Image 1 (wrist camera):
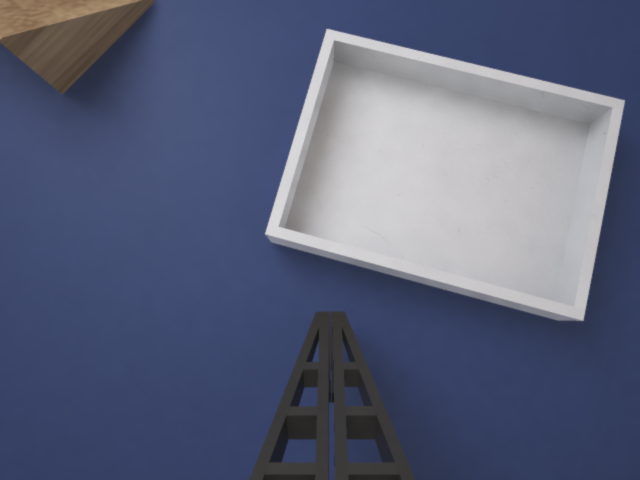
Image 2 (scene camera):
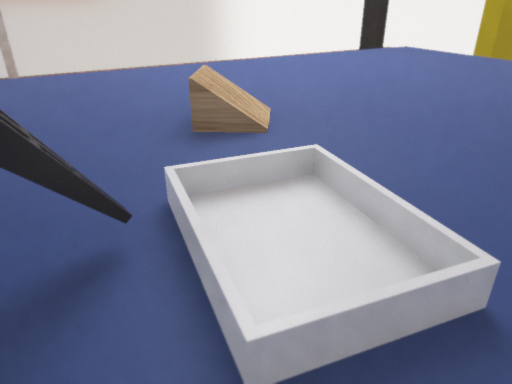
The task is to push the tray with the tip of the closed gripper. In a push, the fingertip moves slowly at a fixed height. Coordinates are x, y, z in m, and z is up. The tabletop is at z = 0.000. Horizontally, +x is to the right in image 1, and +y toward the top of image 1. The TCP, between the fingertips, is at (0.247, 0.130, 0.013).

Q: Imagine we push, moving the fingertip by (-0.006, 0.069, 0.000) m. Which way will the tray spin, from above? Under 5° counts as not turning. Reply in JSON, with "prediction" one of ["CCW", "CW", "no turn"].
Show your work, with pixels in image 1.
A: The push goes from (330, 316) to (315, 138).
In image 1, it goes mostly up.
The center of mass is at (439, 176). Projected to the push's height, it's at (444, 170).
The push's line passes left of the center of mass.
Pushing up, left of the center of mass, turns it clockwise.
Answer: {"prediction": "CW"}
